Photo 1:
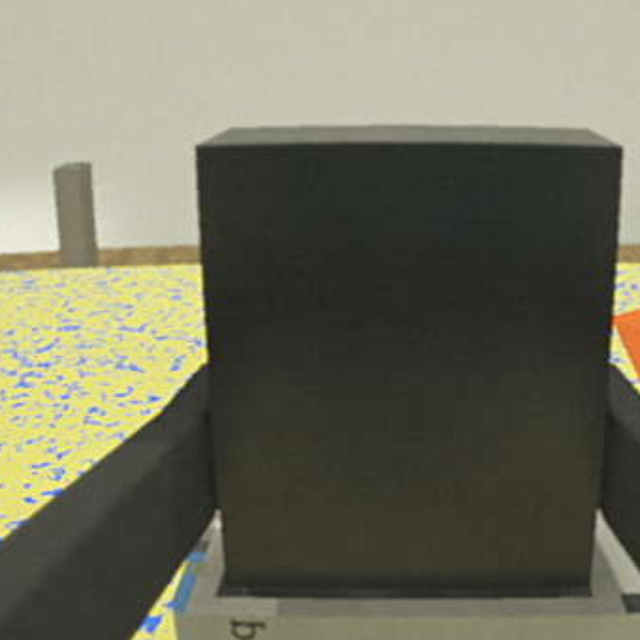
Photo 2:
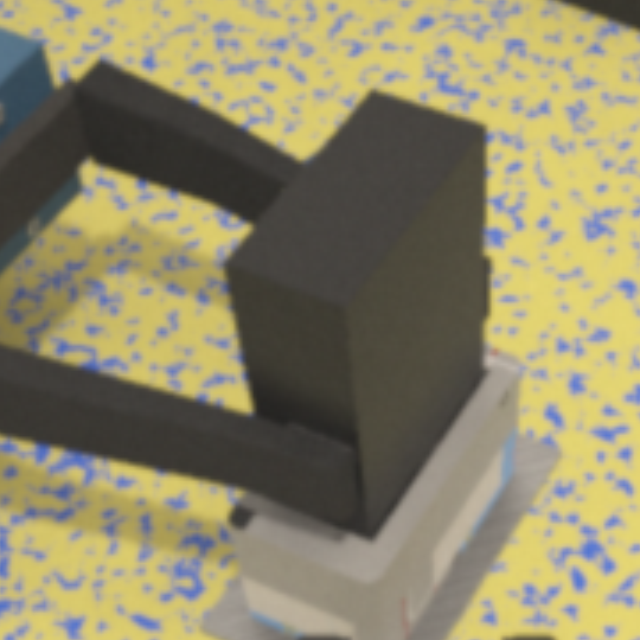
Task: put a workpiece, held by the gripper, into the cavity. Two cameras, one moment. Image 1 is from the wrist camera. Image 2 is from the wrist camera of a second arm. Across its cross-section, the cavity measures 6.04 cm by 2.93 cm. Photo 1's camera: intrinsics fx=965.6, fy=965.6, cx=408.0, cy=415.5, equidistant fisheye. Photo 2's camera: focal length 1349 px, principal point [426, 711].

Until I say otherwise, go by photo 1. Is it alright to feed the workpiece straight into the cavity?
Yes. It's lined up and straight, so push it straight in.
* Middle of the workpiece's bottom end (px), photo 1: [408, 547]
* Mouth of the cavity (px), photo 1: [404, 553]
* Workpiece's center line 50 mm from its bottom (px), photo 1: [408, 256]
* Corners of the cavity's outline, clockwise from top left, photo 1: [242, 512], [567, 512], [594, 597], [214, 597]
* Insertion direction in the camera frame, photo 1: [0.00, 0.93, 0.37]
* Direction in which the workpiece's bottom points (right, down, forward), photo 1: [0.00, 0.93, 0.37]
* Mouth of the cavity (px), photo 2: [381, 431]
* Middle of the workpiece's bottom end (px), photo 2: [379, 430]
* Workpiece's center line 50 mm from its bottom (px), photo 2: [365, 266]
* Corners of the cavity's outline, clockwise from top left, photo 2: [388, 331], [491, 369], [373, 543], [263, 497]
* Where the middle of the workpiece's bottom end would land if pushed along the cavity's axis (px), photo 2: [379, 433]
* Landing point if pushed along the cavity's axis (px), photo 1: [408, 553]
